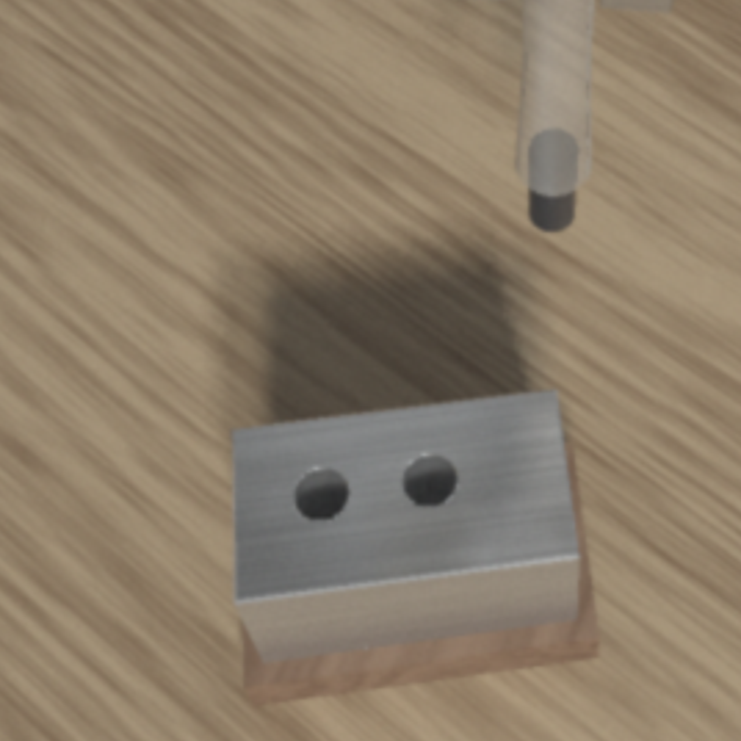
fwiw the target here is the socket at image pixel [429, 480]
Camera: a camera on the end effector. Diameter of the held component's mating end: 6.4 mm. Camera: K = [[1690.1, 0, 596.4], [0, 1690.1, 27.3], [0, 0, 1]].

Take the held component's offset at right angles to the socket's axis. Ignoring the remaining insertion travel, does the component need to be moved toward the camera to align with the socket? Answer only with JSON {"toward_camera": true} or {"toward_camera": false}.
{"toward_camera": true}

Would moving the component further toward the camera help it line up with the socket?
Yes

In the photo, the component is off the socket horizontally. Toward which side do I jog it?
The left side
